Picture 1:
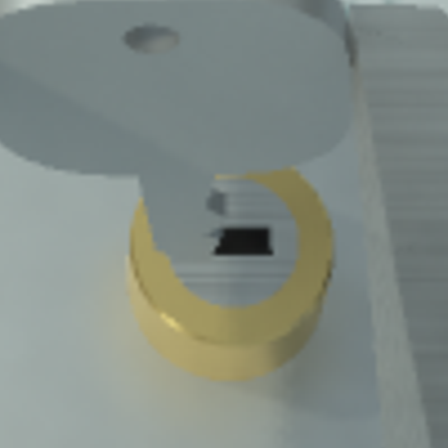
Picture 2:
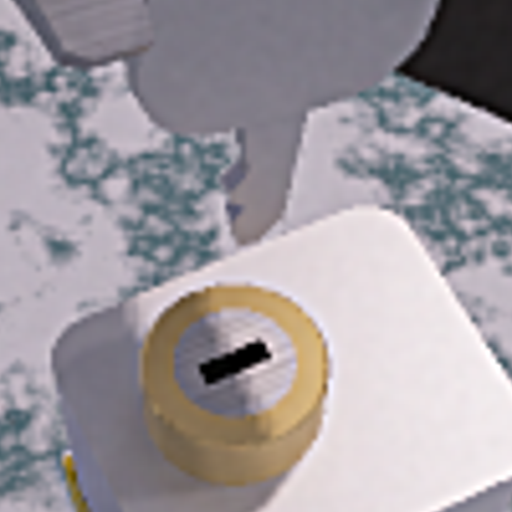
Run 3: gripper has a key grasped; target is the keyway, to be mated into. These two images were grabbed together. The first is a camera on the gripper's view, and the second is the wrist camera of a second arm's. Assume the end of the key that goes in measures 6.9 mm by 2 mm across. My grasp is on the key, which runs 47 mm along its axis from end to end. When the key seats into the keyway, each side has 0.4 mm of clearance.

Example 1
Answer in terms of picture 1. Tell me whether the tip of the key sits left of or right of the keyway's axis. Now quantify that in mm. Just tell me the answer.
Left, 3.1 mm
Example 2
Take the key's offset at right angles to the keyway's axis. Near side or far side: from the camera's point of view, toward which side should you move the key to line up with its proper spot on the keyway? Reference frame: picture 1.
Far side
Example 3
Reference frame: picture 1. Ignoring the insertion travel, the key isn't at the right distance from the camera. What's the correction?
Move it farther from the camera.
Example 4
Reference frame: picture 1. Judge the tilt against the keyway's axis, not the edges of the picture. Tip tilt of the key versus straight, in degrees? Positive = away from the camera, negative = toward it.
+2°
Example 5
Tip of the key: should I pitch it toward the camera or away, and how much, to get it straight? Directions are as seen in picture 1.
Toward, 2°
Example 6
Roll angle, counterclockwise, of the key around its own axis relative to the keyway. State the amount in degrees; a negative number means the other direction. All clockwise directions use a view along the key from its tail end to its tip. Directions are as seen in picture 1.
-2
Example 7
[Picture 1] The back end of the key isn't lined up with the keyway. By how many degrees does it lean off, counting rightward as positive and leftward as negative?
-7°
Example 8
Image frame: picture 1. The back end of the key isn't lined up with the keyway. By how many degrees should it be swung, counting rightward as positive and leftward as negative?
+7°
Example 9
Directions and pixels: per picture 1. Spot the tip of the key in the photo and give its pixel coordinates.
[197, 251]
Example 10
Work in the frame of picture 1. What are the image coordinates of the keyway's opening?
[232, 240]
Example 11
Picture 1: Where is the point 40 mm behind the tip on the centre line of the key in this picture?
[154, 28]
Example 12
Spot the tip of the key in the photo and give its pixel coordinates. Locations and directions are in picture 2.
[243, 237]
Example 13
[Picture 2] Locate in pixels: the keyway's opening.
[234, 362]
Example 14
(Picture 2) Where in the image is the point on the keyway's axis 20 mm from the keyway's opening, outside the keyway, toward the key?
[236, 257]
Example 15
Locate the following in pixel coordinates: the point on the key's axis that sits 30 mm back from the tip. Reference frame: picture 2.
[287, 20]
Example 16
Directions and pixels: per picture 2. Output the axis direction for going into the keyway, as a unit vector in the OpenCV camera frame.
[-0.02, 0.36, 0.93]
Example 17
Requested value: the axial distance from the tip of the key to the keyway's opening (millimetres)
12.5 mm
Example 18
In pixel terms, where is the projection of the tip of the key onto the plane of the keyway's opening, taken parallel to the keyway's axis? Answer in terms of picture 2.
[242, 302]
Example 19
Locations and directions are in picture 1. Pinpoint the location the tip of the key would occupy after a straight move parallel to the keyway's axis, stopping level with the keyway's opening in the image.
[192, 305]
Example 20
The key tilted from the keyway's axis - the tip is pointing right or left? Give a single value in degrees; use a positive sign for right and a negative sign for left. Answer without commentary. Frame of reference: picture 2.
-6
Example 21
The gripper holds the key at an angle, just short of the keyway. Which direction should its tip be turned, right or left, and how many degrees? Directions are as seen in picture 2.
Right, 6 degrees
